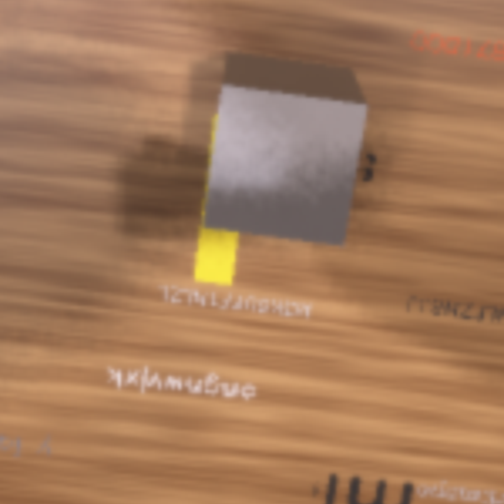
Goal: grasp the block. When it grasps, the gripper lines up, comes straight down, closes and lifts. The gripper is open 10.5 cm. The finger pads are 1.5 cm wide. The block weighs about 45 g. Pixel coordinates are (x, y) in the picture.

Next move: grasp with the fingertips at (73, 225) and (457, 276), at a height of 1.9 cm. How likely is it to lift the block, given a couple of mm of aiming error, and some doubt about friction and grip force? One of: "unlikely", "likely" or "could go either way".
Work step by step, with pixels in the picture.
Way in: clear.
Between the pads: nothing. They close 0.5 cm to the side of it.
Answer: unlikely
